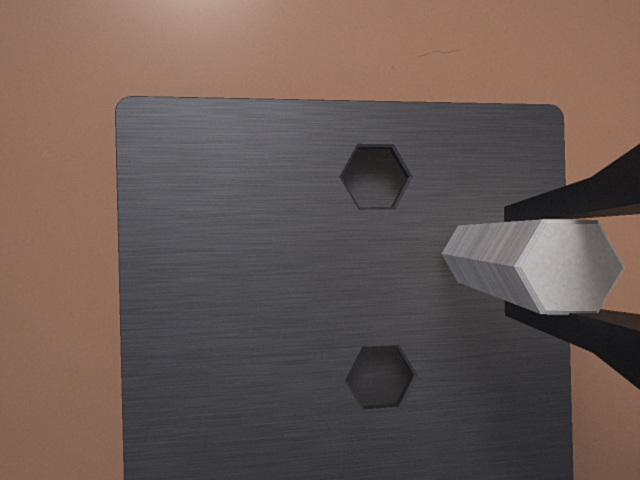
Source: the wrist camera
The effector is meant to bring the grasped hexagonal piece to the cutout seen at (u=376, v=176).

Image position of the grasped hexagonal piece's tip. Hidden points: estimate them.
(473, 253)
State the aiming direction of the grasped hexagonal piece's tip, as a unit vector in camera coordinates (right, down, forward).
[0.03, -0.01, 1.00]
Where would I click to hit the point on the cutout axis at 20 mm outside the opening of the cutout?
(394, 166)
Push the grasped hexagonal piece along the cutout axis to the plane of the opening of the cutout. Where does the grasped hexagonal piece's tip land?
(467, 253)
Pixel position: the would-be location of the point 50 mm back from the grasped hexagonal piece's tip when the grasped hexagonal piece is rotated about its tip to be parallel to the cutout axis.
(577, 258)
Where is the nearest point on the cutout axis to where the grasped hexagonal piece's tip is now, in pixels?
(379, 174)
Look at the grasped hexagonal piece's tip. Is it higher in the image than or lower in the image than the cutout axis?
lower
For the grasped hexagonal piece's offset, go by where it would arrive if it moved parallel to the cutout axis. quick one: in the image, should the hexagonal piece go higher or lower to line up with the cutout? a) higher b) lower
a
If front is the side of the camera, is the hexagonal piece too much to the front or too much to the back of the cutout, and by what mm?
Too much to the back, 27.8 mm.
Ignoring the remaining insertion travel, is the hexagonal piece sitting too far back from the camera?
Yes.
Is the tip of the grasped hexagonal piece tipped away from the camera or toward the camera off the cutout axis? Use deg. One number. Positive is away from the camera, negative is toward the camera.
10.0
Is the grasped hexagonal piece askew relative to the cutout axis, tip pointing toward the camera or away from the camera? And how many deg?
away, 10.0°
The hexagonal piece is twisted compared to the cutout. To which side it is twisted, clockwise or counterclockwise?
Clockwise
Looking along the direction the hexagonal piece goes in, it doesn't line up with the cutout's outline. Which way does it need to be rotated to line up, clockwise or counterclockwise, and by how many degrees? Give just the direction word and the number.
counterclockwise 1.8
